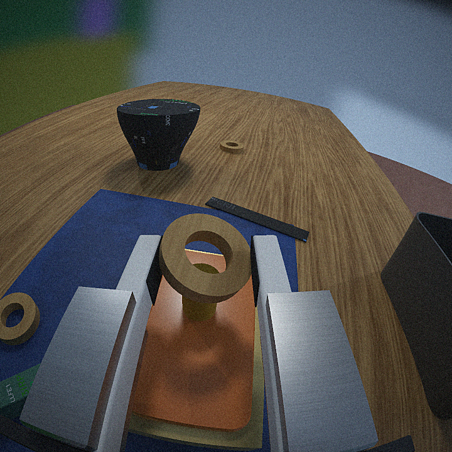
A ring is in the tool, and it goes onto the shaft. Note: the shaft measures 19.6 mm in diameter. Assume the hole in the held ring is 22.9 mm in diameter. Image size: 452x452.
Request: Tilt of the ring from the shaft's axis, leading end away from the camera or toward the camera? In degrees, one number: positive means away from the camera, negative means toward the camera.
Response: 12
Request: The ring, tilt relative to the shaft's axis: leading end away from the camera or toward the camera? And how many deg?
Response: 12 degrees away
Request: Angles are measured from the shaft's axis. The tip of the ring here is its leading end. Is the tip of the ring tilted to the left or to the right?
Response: The tip is tilted to the left.
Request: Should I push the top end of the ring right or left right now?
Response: Left
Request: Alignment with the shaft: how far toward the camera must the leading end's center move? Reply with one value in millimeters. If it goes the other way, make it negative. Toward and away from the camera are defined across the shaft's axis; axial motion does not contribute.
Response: 1.2
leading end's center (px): [203, 260]
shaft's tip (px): [201, 277]
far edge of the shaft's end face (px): [202, 263]
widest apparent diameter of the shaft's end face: 39 px
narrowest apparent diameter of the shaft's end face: 29 px
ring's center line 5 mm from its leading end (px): [206, 255]
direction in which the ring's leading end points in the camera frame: [-0.37, 0.60, 0.71]
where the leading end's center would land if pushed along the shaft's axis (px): [202, 275]
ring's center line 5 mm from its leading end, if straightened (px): [204, 253]
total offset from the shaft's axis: 1.3 mm
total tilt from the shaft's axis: 19 degrees
